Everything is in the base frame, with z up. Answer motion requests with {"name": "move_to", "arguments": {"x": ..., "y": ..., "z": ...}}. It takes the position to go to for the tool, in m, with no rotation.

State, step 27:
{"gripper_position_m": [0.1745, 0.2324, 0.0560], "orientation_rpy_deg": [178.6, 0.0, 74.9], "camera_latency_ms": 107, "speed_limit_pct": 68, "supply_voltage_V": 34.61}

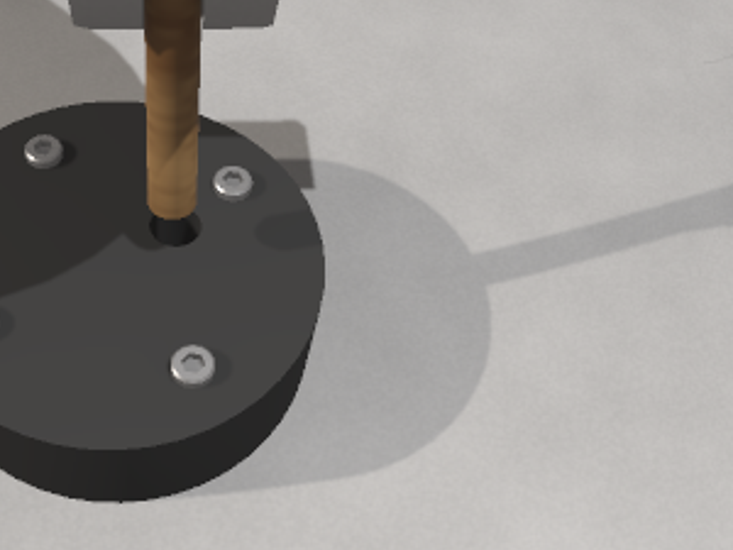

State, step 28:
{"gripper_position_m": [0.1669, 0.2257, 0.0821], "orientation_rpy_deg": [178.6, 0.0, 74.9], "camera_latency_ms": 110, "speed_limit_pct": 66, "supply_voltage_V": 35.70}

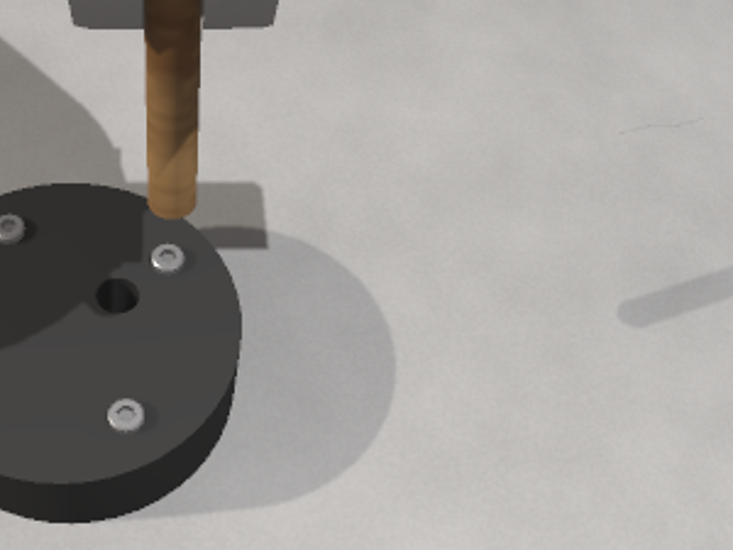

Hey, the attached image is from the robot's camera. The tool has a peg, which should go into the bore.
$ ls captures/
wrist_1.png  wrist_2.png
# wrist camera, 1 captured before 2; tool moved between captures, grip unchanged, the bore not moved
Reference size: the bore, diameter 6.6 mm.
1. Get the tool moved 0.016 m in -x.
{"name": "move_to", "arguments": {"x": 0.1509, "y": 0.2257, "z": 0.0821}}
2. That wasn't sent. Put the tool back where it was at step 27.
{"name": "move_to", "arguments": {"x": 0.1745, "y": 0.2324, "z": 0.0560}}
